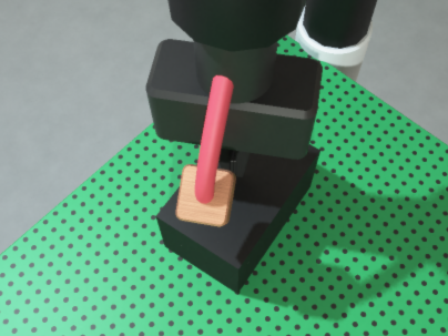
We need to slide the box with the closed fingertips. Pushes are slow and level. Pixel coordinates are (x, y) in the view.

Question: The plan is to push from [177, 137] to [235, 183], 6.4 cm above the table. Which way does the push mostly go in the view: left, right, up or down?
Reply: right

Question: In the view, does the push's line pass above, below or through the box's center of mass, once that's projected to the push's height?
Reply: Through it

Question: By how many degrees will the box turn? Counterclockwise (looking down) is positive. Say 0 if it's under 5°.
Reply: 0
